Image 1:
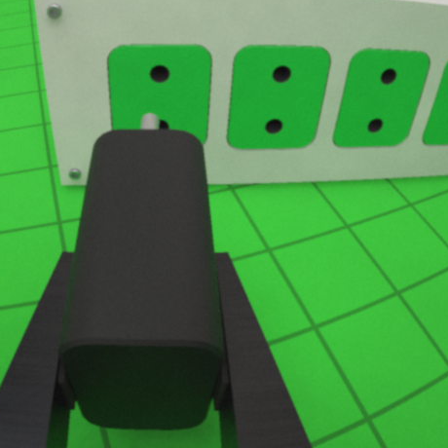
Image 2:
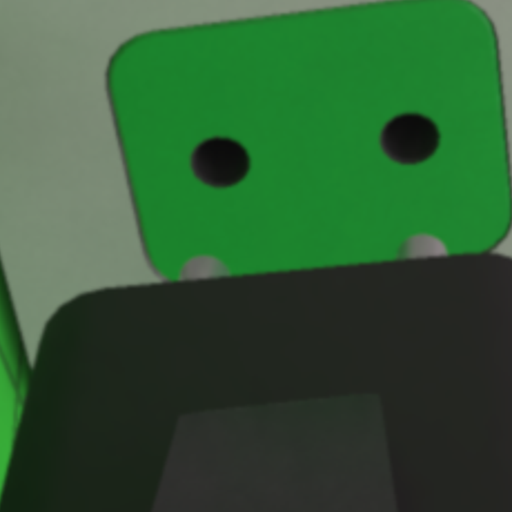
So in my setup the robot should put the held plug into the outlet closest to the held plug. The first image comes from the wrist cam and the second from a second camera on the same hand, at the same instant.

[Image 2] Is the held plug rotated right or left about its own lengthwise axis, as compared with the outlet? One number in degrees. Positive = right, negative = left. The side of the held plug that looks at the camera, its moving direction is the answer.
+1

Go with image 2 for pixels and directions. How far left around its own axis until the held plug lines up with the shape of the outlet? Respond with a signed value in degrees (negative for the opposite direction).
+1

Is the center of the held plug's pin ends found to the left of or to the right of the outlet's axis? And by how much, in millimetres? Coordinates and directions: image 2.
0 mm

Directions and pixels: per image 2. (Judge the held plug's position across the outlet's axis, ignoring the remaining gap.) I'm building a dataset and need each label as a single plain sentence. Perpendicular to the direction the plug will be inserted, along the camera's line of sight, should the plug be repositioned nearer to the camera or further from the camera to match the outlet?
It should be repositioned further from the camera.

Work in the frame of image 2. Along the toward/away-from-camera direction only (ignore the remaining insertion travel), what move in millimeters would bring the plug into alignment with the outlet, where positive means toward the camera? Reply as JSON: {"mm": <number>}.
{"mm": -3}

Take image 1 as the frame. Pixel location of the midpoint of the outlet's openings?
(159, 101)

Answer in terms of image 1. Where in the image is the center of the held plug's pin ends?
(150, 149)

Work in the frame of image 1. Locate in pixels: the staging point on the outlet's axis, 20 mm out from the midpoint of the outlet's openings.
(160, 140)

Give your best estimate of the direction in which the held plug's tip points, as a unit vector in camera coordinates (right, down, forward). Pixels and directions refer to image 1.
[0.02, -0.59, 0.81]

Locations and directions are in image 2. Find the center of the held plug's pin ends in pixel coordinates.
(313, 263)

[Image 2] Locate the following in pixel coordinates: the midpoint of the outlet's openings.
(314, 150)

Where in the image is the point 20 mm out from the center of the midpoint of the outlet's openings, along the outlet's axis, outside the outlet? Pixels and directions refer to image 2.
(316, 263)

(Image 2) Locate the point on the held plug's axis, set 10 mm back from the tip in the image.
(310, 329)

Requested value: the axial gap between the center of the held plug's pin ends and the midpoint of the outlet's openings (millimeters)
24 mm

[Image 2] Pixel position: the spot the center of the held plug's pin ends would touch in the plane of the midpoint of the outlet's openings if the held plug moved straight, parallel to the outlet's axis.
(311, 126)

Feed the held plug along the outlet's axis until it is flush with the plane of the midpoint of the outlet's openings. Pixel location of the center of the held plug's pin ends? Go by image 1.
(150, 101)

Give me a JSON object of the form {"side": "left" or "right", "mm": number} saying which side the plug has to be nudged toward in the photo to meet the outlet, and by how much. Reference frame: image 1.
{"side": "right", "mm": 3}

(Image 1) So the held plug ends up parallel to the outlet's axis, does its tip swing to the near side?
No
